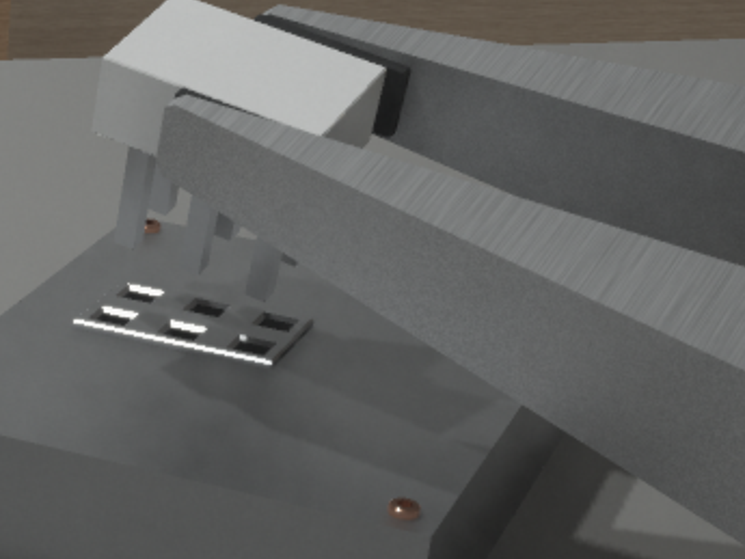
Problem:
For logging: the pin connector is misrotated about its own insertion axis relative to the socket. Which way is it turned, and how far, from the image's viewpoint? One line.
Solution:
clockwise 4.4 degrees

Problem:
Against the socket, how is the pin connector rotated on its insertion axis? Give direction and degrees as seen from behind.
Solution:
Clockwise 4.4°

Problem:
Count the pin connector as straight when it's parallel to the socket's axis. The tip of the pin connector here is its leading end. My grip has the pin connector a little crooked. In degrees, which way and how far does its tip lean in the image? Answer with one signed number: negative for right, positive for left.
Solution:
3.9°

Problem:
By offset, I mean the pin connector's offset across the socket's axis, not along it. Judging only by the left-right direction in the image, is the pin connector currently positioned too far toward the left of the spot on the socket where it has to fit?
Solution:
No

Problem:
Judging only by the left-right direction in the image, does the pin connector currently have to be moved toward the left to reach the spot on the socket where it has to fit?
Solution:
Yes

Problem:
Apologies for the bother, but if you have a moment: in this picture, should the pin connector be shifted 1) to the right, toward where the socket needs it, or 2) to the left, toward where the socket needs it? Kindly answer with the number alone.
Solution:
2

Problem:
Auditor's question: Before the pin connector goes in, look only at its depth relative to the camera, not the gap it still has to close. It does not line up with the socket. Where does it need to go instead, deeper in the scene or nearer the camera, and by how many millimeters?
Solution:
Nearer the camera, 5.0 mm

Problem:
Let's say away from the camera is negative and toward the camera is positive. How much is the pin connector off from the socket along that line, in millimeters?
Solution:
-5.0 mm

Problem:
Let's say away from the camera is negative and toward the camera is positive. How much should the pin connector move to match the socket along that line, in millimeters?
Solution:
+5.0 mm

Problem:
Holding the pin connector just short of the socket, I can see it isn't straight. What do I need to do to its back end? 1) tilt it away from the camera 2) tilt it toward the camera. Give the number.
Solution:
1

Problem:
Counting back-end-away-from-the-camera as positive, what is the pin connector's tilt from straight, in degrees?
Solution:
-14.9 degrees
